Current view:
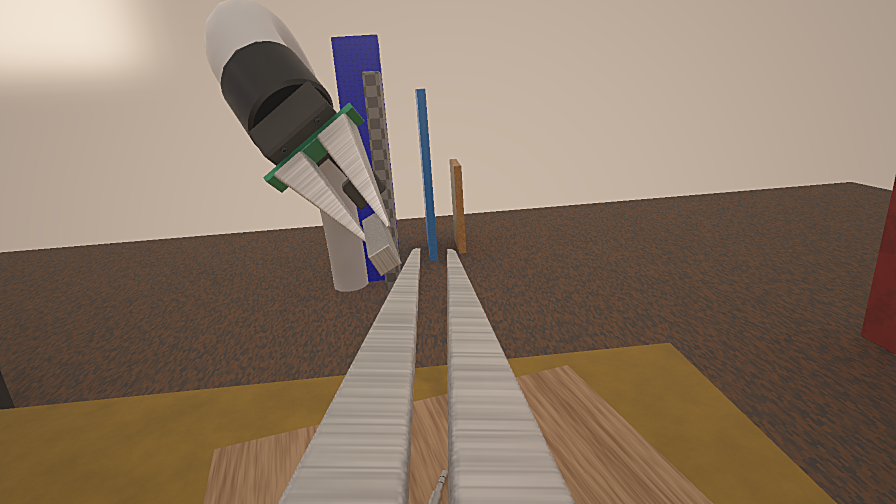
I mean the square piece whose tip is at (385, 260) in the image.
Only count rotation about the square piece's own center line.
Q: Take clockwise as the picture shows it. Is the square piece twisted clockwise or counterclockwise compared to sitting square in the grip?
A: clockwise
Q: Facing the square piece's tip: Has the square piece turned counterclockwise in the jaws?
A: no
